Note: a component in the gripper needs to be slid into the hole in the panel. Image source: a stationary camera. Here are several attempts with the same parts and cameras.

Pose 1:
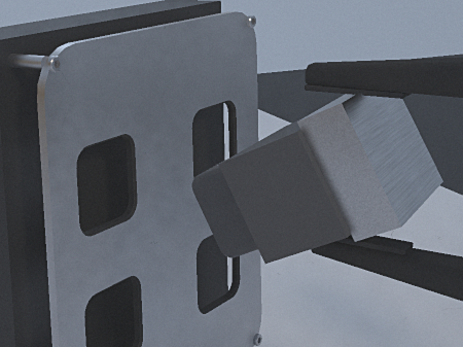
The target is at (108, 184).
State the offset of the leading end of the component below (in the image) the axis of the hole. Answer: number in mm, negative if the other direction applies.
1
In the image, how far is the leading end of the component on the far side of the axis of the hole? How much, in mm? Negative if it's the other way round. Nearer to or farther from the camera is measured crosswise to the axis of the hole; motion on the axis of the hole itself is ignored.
-3
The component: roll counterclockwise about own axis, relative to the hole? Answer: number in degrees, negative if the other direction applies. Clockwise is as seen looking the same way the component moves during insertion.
2

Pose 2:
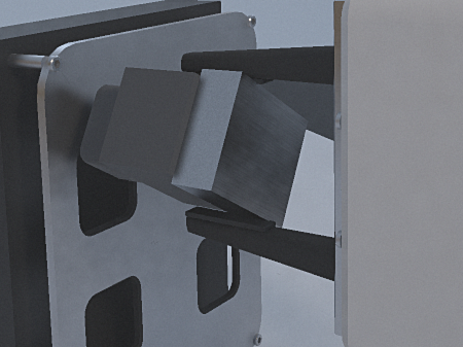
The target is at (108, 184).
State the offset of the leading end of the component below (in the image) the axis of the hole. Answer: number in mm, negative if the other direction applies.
-19
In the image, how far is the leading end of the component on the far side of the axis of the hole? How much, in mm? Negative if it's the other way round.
-14
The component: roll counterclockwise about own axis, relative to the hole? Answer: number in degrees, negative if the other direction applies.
-30

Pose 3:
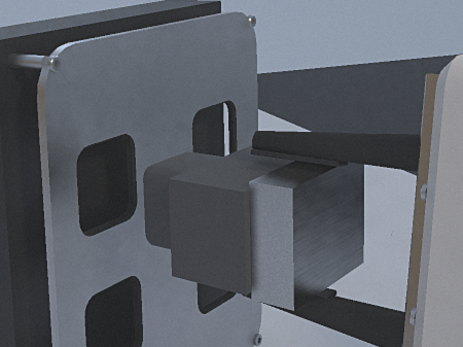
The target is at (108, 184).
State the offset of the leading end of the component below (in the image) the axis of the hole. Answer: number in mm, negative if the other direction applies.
0
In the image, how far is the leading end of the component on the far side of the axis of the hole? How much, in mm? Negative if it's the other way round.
-2
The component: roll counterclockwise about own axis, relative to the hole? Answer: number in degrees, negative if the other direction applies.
0

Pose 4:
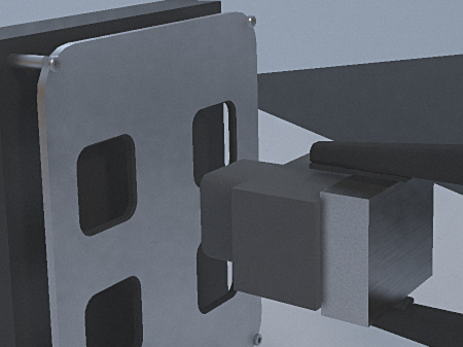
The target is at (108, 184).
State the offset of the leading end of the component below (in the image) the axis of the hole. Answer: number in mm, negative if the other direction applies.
0
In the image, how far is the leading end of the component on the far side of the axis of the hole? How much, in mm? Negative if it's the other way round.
0
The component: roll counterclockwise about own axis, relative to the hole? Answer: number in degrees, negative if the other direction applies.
0

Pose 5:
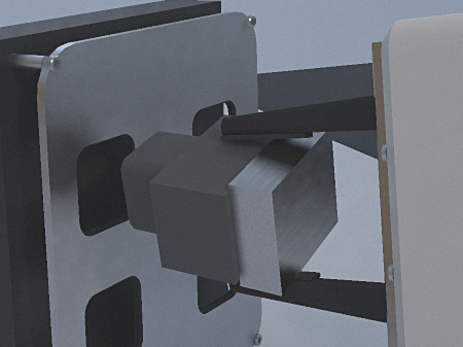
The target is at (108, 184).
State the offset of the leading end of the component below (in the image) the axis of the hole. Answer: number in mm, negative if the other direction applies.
-4
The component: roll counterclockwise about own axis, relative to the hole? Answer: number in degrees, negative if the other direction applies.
13

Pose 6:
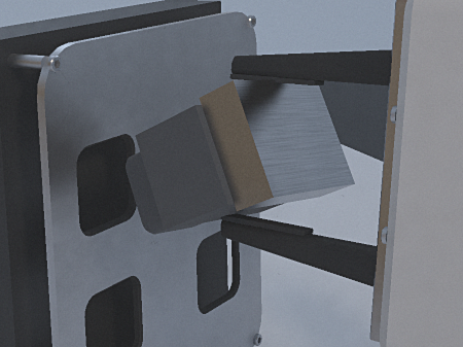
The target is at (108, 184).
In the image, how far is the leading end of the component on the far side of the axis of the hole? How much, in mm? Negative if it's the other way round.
2
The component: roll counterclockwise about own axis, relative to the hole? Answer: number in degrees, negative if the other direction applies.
-10

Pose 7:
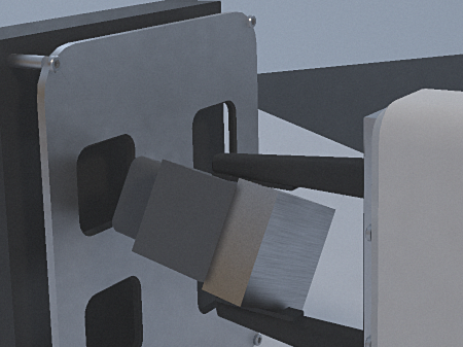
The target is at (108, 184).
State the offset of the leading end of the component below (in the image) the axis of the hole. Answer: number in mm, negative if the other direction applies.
2
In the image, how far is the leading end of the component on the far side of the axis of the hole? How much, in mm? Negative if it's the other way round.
4
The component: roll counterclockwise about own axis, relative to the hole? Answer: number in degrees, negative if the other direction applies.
-23

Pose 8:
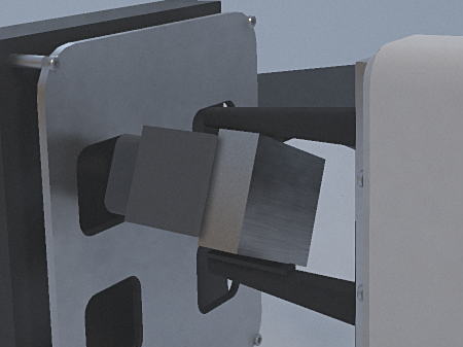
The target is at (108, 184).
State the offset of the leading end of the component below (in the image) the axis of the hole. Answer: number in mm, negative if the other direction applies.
-4
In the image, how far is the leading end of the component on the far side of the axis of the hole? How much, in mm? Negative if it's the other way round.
-1
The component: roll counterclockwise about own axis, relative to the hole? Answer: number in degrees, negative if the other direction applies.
-23
